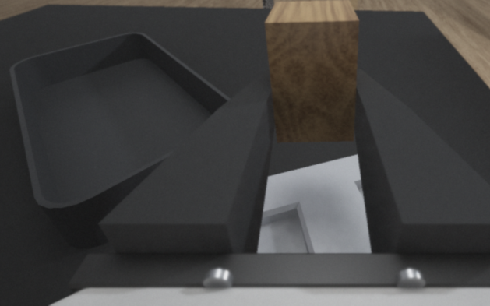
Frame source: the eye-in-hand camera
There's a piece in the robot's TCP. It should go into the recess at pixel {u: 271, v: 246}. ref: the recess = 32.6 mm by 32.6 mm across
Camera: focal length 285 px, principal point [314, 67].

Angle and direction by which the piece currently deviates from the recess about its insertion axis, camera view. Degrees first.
17° clockwise

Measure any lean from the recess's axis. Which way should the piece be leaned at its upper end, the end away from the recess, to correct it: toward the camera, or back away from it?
Toward the camera

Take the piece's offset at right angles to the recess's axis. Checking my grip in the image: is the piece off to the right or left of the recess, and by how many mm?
Right, 23.4 mm

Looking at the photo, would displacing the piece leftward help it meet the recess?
Yes

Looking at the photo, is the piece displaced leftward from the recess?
No

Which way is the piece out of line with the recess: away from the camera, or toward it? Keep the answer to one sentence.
It is out of line away from the camera.
